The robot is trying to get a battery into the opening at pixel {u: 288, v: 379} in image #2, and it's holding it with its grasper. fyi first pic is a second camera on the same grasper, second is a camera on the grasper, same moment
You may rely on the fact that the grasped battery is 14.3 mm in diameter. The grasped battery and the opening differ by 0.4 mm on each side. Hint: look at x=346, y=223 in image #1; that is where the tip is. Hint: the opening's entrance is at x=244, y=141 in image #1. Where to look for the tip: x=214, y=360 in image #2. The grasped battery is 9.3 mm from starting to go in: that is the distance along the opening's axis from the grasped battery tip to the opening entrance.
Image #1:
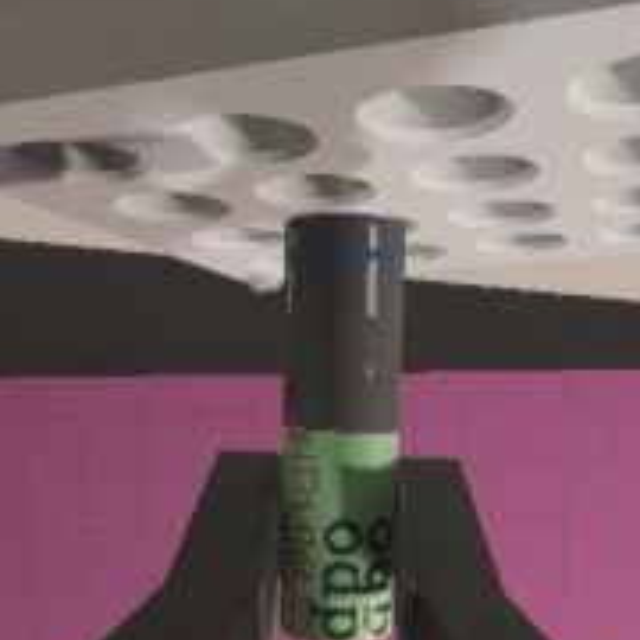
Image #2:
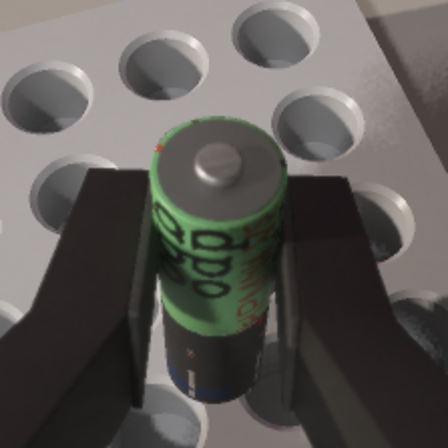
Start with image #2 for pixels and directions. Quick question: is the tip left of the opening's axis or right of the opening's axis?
left
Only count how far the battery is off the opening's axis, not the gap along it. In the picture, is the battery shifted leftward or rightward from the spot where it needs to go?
It's shifted leftward.
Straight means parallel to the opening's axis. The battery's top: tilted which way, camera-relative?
Away from the camera.
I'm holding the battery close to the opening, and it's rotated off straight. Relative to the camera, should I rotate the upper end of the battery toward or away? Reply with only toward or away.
toward
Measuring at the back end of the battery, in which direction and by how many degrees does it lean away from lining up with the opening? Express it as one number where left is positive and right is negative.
-4°
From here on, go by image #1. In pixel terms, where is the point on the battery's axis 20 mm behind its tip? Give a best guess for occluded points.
x=341, y=395
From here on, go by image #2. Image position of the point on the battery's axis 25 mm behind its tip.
x=216, y=282
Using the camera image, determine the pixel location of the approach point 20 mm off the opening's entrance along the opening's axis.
x=291, y=330
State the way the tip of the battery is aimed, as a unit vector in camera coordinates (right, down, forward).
[-0.07, 0.46, 0.88]
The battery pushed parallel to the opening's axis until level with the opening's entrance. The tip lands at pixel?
x=216, y=382
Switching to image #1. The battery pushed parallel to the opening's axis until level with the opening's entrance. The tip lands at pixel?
x=343, y=140
